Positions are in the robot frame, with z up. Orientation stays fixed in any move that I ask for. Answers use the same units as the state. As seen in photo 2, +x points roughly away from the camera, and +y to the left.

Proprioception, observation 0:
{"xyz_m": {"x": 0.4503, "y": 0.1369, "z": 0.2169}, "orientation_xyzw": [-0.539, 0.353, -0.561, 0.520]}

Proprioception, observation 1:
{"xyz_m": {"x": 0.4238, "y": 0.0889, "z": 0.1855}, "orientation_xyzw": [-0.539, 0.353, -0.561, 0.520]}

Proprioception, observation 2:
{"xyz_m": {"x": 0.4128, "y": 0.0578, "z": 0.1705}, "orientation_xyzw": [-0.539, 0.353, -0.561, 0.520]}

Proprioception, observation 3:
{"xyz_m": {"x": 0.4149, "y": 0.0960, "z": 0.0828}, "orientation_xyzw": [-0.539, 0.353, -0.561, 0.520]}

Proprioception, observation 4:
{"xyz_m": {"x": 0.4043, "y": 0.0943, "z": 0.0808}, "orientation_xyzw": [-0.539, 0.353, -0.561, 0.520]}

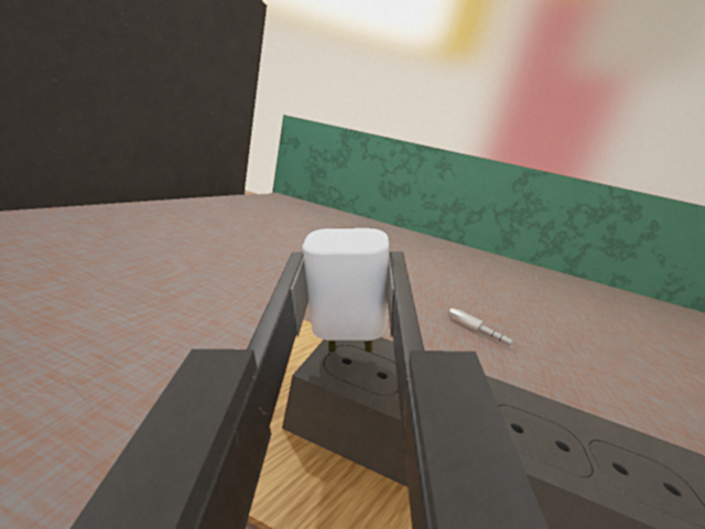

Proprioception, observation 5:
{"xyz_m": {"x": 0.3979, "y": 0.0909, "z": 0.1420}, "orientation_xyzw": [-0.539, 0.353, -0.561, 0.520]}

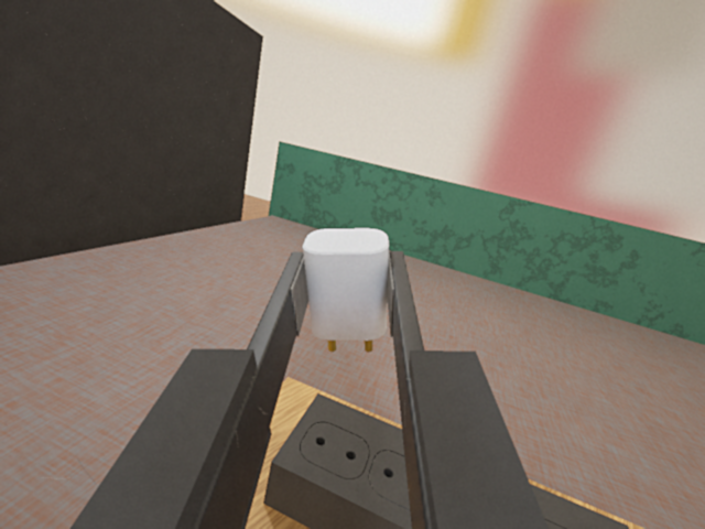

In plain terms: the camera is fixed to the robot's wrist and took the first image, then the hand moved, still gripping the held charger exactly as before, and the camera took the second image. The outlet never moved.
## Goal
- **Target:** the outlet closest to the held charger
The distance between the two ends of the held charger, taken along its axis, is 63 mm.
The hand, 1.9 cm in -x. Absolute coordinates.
{"x": 0.3789, "y": 0.0909, "z": 0.1420}
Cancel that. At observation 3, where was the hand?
{"x": 0.4149, "y": 0.0960, "z": 0.0828}
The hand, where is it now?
{"x": 0.3979, "y": 0.0909, "z": 0.1420}
